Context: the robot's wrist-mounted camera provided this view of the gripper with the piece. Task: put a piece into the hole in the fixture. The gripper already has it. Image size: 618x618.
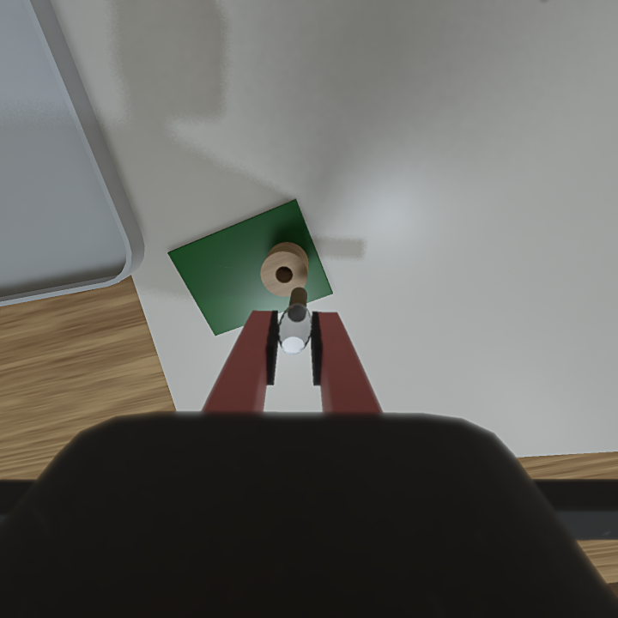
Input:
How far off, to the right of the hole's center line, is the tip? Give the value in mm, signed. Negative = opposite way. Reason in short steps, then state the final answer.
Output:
Tip at [299, 294], hole at [284, 274]
Gap along the axis ≈ 11.6 mm
Pushed straight in, it lands at [300, 285]
Its miss has a component of 17.9 px to the right
Scale that way ≈ 2.08 px/mm
Offset = 17.9 / 2.08 = 8.6 mm
Final answer: 8.6
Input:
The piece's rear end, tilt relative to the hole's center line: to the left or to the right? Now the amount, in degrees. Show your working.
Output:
Tip at [299, 294]
30 mm back along its center line: [295, 323]
If it were straight, that would be at [295, 323]
The difference has a component of 0.0 px to the right
At about 2.7 px/mm, that's 0.0 / 2.7 = 0.0 mm
Its rear end leans asin(0.0 / 30) = 0° that way
Final answer: 0°
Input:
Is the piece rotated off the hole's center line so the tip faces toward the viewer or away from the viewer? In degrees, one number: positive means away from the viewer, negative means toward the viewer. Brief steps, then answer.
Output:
If it were straight, the piece would be seen about 21° from end-on
It's seen about 21° from end-on
Its rear end leans 21 - 21 = 0°
Final answer: 0
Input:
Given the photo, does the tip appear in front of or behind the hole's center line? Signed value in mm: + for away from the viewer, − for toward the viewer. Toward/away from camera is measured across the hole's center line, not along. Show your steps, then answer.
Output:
Tip at [299, 294], hole at [284, 274]
Gap along the axis ≈ 11.6 mm
Pushed straight in, it lands at [300, 285]
Its miss has a component of 7.6 px away from the viewer
Scale that way ≈ 1.96 px/mm
Offset = 7.6 / 1.96 = 3.9 mm
Final answer: 3.9
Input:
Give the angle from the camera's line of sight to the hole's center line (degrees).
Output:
19°
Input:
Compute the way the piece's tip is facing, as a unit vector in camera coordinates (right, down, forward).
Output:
[0.02, -0.40, 0.91]
